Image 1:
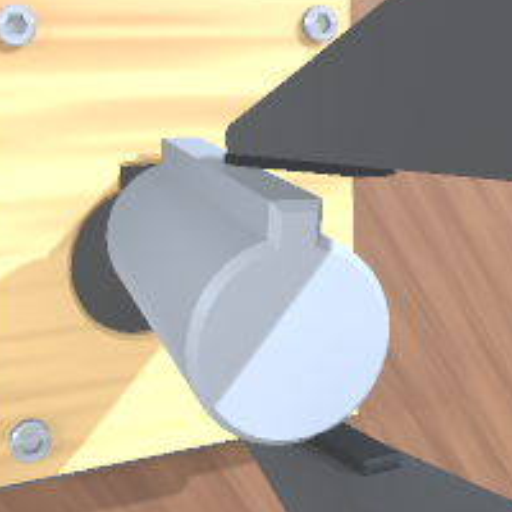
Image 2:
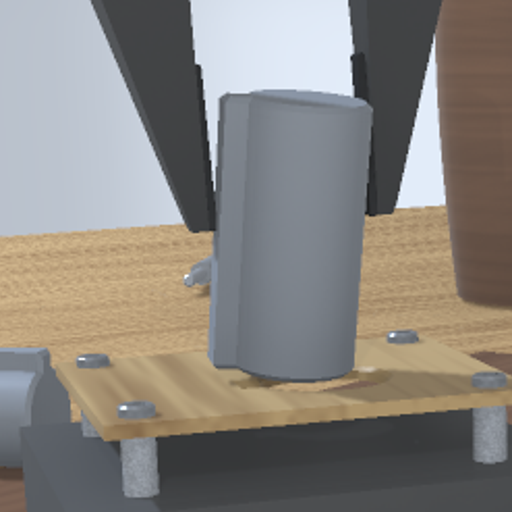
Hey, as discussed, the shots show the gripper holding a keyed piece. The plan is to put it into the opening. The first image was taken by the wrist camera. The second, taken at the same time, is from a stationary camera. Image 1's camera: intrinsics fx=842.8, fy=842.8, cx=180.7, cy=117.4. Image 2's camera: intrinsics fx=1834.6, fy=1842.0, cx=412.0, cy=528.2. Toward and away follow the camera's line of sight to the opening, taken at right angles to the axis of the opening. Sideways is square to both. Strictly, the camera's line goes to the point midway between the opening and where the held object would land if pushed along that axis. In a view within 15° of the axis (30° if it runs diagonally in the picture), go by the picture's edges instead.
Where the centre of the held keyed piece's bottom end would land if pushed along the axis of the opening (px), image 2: (292, 375)
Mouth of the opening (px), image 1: (144, 262)
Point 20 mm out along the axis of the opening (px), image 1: (203, 297)
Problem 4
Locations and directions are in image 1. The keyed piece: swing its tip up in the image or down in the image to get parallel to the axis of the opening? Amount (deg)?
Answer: Down, 7.2 degrees
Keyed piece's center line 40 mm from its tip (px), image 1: (289, 340)
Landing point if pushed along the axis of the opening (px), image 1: (172, 229)
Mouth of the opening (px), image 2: (324, 377)
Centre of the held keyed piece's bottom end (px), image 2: (291, 366)
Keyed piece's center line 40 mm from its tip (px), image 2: (307, 105)
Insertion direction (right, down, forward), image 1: [-0.37, -0.03, 0.93]
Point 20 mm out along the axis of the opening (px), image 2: (319, 247)
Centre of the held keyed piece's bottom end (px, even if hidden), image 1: (176, 230)
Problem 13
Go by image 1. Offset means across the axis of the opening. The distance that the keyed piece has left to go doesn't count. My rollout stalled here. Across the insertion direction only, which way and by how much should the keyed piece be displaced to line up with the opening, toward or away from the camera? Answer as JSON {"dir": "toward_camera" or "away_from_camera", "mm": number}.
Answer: {"dir": "toward_camera", "mm": 1.5}
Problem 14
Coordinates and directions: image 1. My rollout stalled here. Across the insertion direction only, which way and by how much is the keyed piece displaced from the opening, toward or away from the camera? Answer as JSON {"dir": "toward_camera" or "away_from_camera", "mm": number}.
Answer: {"dir": "away_from_camera", "mm": 1.5}
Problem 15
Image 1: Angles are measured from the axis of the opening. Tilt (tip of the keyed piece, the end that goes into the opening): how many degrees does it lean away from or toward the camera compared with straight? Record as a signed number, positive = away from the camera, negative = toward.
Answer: 3.5°
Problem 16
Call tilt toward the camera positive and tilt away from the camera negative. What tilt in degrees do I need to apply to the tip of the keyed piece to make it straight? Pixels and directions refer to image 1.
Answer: +3.5°
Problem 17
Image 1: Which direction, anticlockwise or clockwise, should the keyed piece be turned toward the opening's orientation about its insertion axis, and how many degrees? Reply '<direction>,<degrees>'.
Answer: anticlockwise,1.5
